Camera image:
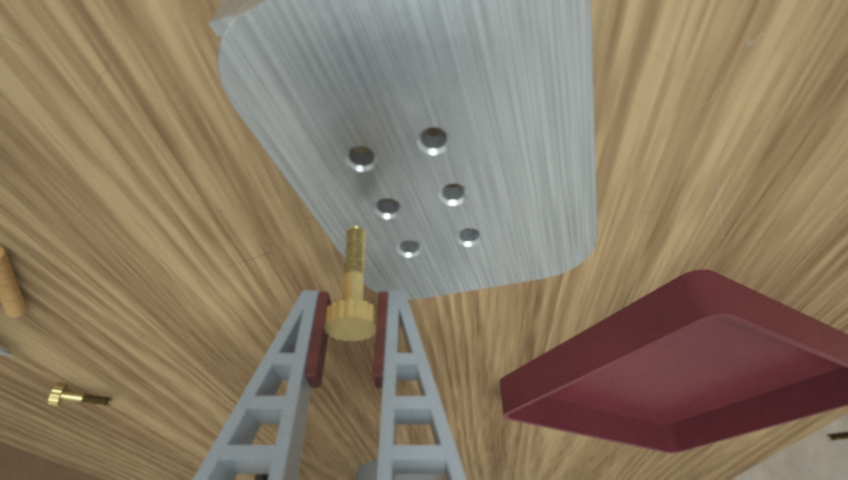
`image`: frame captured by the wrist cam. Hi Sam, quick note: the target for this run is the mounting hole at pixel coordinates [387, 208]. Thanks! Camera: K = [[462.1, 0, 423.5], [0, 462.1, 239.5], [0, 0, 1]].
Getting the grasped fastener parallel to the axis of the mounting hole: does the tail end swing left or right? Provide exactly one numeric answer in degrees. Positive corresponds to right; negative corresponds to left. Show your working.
Tip at (356, 231)
20 mm back along its center line: (352, 296)
If it were straight, that would be at (348, 296)
The difference has a component of 4.5 px right
At about 4.28 px/mm, that's 4.5 / 4.28 = 1.1 mm
Its tail end leans asin(1.1 / 20) = 3° that way, so its tip points left
Final answer: -3

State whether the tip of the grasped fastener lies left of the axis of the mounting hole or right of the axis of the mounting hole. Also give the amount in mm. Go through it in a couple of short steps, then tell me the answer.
Tip at (356, 231), mounting hole at (387, 208)
Gap along the axis ≈ 7.7 mm
Pushed straight in, it lands at (358, 210)
Its miss has a component of 28.7 px left
Scale that way ≈ 3.69 px/mm
Offset = 28.7 / 3.69 = 7.8 mm
Final answer: left, 7.8 mm

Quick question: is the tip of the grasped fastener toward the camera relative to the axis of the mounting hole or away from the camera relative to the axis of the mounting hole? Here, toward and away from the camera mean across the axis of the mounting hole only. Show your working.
Tip at (356, 231), mounting hole at (387, 208)
Gap along the axis ≈ 7.7 mm
Pushed straight in, it lands at (358, 210)
Its miss has a component of 4.7 px away from the camera
Scale that way ≈ 2.5 px/mm
Offset = 4.7 / 2.5 = 1.9 mm
Final answer: away

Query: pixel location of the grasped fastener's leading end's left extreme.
(347, 231)

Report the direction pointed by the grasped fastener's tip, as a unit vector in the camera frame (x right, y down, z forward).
[-0.05, -0.78, 0.62]

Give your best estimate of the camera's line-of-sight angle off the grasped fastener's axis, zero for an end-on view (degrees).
50 deg

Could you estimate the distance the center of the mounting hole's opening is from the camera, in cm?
12.7 cm

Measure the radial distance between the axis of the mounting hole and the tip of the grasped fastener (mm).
8.0 mm
